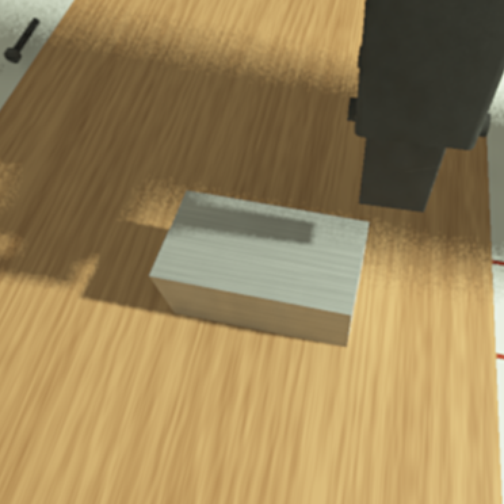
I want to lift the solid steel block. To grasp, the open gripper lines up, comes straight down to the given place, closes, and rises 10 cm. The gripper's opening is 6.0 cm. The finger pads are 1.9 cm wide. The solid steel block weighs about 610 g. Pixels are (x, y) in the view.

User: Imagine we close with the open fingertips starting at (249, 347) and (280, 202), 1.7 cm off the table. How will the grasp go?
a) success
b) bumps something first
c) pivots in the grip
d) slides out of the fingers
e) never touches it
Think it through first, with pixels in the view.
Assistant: Way in: clear.
The fingers overlap it by 1.6 cm from their tips.
Width at the pads: 3.6 cm
Once gripped, the pads press on it head-on.
Weight: about 610 g
Center of mass: (267, 269), 0.1 cm horizontally from the middle of where it's gripped
The pads can hold that.
Answer: a
